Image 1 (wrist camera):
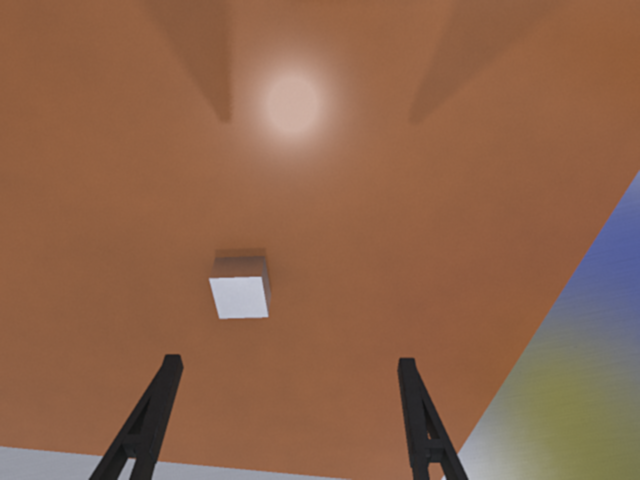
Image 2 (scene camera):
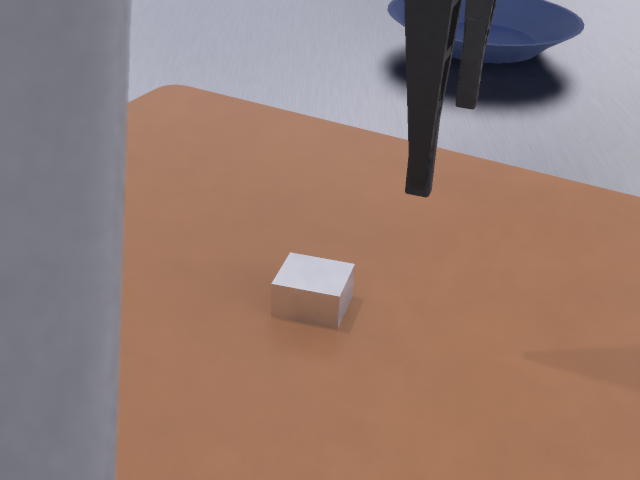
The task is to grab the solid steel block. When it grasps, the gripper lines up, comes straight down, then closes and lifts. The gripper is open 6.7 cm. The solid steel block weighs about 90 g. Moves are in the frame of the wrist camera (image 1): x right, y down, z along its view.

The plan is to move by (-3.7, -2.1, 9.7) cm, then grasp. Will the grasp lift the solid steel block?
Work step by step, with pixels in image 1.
Open fingertips: (162, 273) and (294, 274)
Their height above the table: 0.7 cm
Way in: clear.
The fingers overlap it by 0.9 cm from their tips.
Width at the pads: 2.5 cm
Once gripped, the pads press on it about 5° from head-on.
Weight: about 90 g
Center of mass: (241, 287), 0.9 cm horizontally from the middle of where it's gripped
The pads can hold that.
Answer: Yes.
